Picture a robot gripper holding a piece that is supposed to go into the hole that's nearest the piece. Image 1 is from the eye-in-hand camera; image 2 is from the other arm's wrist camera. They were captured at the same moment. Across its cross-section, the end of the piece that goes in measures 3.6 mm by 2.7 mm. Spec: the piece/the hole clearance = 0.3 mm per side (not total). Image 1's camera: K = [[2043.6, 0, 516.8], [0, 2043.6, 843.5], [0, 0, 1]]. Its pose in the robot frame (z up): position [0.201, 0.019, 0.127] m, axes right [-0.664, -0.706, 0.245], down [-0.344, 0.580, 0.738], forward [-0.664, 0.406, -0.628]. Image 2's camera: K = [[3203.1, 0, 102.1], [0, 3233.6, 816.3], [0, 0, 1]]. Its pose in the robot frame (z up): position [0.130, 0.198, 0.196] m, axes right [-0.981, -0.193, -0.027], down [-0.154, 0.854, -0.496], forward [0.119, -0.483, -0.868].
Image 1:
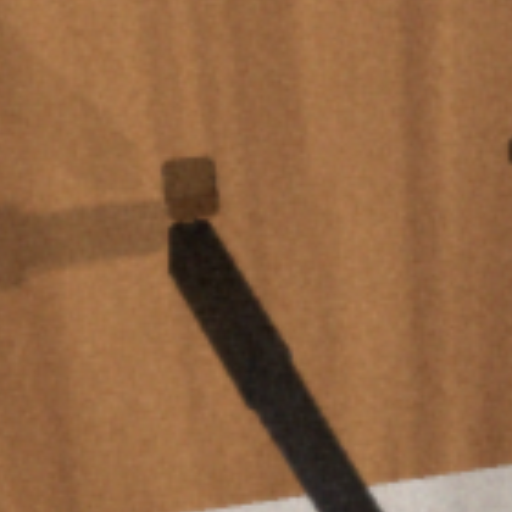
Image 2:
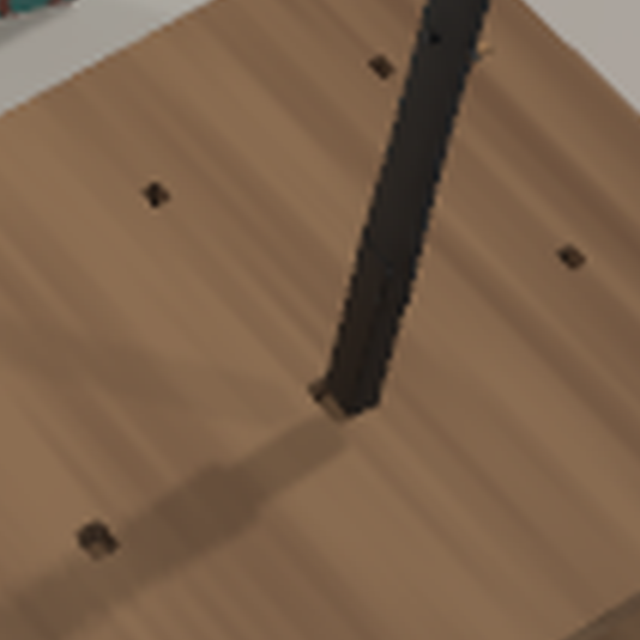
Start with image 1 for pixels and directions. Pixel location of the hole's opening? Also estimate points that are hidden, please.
(190, 190)
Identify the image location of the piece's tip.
(188, 246)
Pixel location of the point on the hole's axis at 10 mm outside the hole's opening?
(215, 282)
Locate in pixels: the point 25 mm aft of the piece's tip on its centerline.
(337, 492)
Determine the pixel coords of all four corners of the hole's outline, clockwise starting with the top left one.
(159, 162), (212, 156), (219, 216), (167, 223)
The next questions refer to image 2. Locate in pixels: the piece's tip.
(350, 395)
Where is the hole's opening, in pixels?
(339, 395)
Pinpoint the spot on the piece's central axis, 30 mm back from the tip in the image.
(440, 62)
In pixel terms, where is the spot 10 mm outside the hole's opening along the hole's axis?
(345, 304)
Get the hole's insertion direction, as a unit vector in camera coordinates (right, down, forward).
[0.03, 0.50, 0.87]
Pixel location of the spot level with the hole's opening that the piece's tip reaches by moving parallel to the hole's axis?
(349, 419)
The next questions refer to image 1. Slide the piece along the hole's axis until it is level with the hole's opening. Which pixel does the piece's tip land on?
(181, 221)
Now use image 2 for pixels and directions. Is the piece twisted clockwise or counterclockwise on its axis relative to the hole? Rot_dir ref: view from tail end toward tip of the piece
Clockwise
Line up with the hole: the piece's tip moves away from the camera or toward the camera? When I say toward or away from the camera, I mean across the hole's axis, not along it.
Away
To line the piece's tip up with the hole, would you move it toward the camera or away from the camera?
Away
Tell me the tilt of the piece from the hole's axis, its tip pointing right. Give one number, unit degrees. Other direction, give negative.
-8
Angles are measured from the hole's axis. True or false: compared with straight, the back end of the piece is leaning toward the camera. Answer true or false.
false
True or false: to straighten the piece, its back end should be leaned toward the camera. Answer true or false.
true
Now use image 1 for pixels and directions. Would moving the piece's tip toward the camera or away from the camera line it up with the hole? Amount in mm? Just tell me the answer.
Toward, 2.0 mm
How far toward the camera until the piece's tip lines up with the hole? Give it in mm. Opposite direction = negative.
2.0
